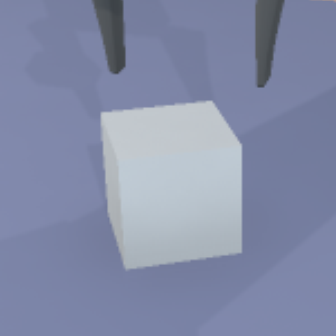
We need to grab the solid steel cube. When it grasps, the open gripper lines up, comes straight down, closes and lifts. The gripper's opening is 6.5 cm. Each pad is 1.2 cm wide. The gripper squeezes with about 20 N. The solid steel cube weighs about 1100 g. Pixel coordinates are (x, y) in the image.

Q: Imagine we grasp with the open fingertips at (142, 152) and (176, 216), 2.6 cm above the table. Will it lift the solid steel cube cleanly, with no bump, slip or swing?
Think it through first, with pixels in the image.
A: Way in: clear.
The fingers overlap it by 2.5 cm from their tips.
Width at the pads: 5.1 cm
Once gripped, the pads press on it head-on.
Weight: about 1100 g
Center of mass: (170, 181), 0.6 cm horizontally from the middle of where it's gripped
The pads can hold that.
Answer: Yes
